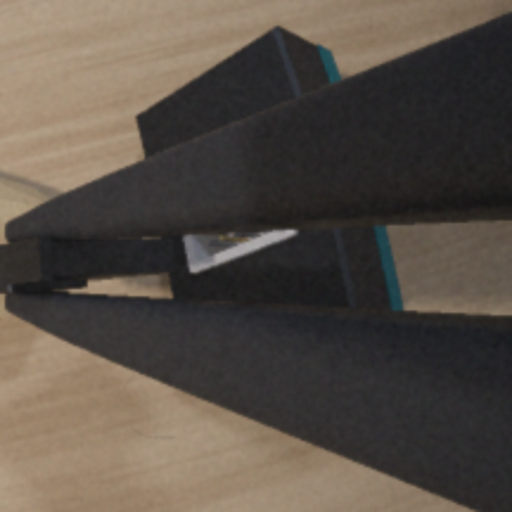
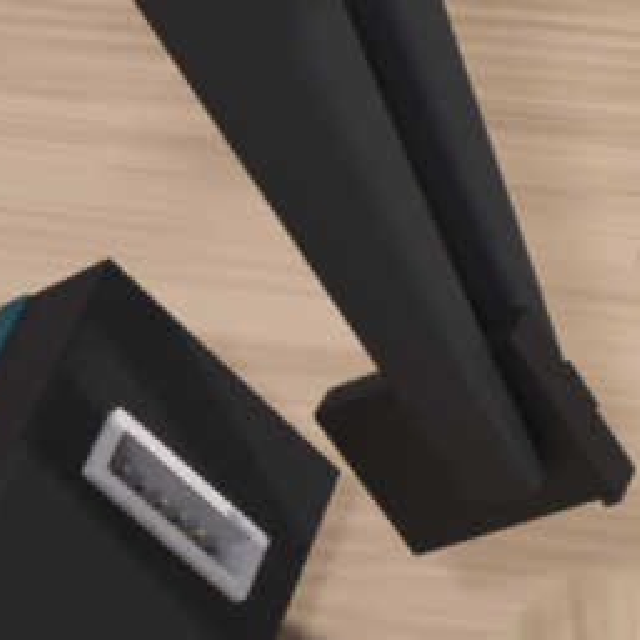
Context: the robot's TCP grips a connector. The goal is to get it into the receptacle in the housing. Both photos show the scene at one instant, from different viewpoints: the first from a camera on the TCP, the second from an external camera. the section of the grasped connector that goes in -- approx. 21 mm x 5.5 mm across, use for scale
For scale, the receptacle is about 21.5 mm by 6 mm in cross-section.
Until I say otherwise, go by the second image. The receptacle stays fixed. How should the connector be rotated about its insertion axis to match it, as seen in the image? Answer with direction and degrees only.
counterclockwise 11 degrees

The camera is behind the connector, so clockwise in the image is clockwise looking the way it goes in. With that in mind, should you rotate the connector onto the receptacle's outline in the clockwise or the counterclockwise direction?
Rotate it in the counterclockwise direction.

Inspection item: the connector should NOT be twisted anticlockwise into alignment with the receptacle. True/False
False

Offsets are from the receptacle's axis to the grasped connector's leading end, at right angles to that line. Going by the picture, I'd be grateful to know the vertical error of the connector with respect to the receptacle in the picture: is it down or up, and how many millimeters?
Down, 4 mm

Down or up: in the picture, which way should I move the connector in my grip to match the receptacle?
up

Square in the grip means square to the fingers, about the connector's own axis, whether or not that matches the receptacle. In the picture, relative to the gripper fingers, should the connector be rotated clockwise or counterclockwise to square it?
It should be rotated clockwise.

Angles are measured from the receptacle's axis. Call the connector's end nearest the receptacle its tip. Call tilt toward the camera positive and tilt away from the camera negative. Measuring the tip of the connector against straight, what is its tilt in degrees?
+5°

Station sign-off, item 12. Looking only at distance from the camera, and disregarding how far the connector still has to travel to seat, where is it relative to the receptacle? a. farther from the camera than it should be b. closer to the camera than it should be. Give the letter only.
a

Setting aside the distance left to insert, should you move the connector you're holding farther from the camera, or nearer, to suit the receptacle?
Nearer
